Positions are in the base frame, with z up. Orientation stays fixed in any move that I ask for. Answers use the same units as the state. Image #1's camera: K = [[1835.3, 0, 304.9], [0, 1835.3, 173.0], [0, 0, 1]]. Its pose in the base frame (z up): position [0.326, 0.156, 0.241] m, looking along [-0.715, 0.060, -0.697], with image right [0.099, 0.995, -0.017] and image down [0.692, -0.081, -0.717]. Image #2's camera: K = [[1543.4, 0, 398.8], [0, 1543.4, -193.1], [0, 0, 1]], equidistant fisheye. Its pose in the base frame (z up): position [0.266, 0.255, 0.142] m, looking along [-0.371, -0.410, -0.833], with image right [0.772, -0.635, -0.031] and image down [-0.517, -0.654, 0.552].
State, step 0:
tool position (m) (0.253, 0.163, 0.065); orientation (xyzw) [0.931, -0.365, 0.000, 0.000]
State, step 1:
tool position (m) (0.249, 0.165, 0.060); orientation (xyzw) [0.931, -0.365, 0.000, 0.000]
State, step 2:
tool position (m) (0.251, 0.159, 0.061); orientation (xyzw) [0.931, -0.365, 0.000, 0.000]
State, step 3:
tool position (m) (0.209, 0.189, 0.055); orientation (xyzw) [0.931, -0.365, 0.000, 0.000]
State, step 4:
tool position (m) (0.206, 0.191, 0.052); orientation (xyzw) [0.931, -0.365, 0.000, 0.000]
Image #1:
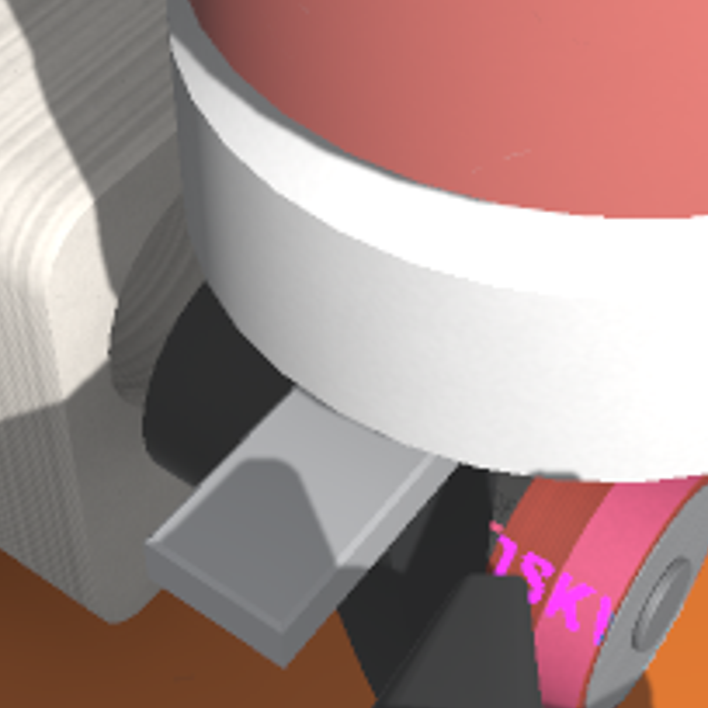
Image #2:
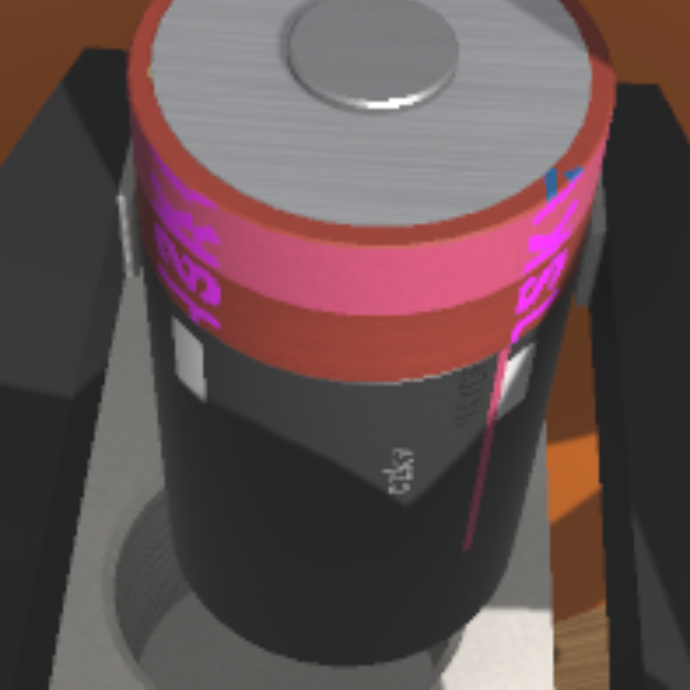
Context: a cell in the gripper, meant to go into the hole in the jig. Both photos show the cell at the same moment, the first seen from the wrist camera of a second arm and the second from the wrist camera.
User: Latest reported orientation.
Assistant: [0.931, -0.365, 0.000, 0.000]
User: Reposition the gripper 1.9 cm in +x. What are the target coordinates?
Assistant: (0.225, 0.191, 0.052)
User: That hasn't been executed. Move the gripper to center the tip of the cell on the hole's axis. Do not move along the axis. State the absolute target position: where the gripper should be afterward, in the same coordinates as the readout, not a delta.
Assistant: (0.202, 0.194, 0.056)
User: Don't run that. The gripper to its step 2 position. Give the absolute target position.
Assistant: (0.251, 0.159, 0.061)
